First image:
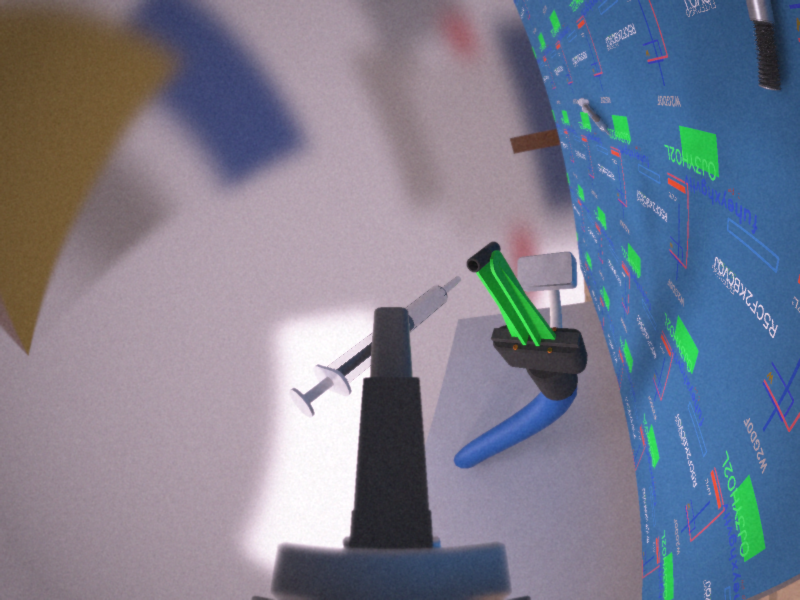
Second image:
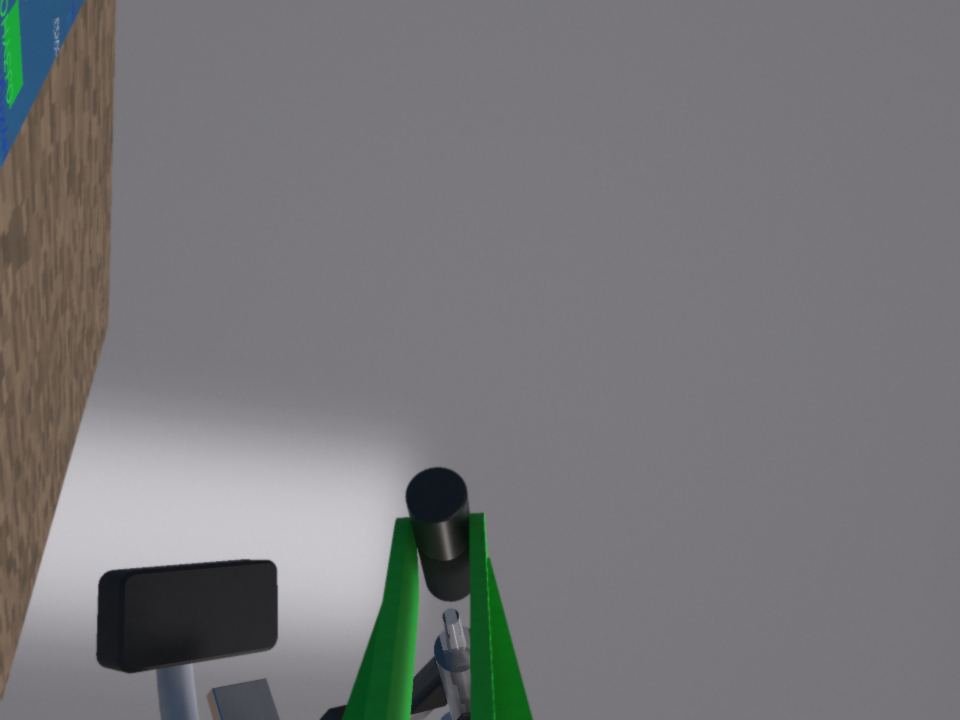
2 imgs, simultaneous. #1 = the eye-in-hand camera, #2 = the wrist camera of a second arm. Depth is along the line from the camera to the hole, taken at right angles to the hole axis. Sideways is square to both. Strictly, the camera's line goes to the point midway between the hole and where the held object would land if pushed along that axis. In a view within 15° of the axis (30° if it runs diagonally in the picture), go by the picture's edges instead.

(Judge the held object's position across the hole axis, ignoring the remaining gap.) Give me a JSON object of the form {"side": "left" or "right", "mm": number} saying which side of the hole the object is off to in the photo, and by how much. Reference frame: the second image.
{"side": "left", "mm": 2}

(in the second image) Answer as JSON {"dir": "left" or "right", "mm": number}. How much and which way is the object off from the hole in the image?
{"dir": "left", "mm": 2}

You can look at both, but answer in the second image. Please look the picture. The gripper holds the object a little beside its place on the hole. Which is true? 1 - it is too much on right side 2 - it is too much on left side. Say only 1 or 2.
2
